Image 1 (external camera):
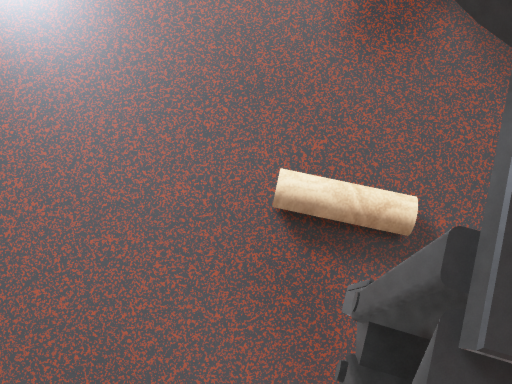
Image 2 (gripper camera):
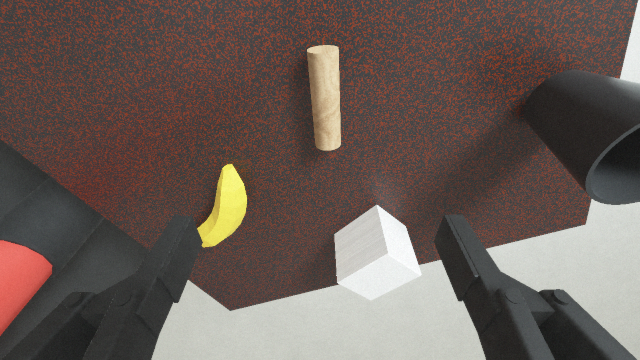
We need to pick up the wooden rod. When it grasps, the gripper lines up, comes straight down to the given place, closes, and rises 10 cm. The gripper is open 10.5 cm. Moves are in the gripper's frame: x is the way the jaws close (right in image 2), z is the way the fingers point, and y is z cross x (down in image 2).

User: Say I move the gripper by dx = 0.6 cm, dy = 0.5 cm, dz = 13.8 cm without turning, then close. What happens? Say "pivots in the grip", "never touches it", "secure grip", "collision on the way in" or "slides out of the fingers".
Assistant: secure grip

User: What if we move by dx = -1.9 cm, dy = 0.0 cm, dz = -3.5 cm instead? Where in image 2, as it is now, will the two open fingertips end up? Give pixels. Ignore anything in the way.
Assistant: [107, 308] and [418, 306]

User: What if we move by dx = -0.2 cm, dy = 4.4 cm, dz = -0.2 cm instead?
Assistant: [215, 287] and [412, 286]
